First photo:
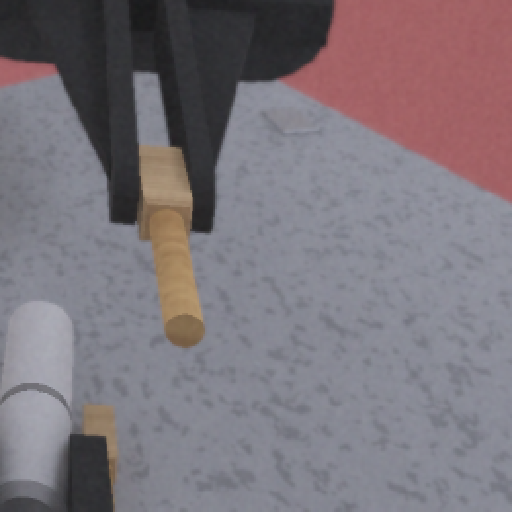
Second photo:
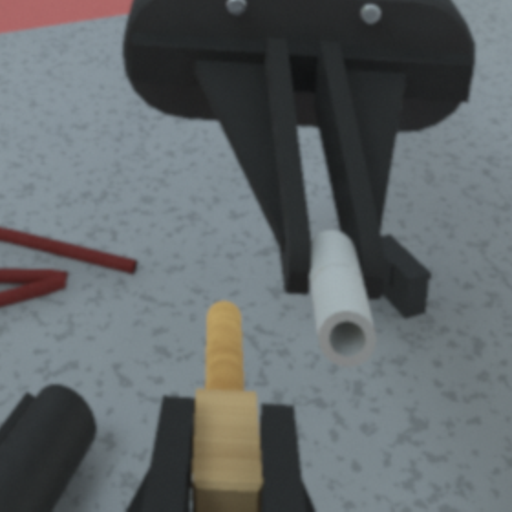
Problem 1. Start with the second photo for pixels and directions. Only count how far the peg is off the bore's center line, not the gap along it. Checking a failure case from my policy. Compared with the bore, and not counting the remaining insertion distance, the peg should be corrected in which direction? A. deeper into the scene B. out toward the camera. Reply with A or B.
A

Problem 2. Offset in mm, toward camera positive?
4 mm

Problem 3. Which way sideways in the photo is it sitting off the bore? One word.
left

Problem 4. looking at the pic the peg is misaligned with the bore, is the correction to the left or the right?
to the right

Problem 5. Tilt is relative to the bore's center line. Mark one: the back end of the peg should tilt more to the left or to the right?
left
